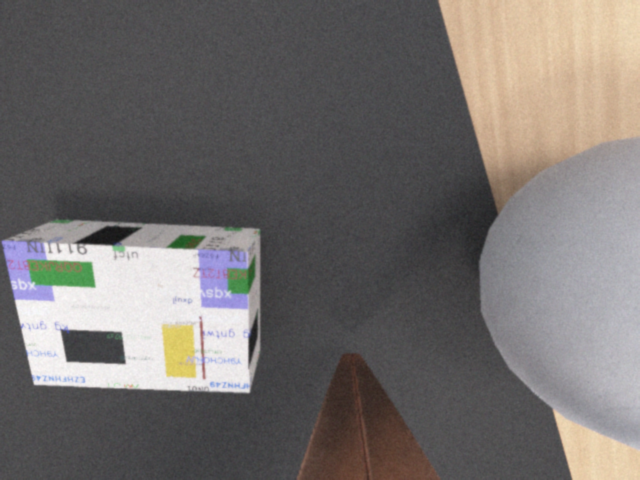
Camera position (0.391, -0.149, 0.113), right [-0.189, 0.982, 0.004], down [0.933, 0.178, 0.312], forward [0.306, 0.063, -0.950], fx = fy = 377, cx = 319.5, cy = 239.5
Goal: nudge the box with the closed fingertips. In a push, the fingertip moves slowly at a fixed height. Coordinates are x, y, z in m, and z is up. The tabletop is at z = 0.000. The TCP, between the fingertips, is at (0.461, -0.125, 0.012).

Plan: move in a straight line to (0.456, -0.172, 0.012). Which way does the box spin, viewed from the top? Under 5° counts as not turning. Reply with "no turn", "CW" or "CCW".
no turn
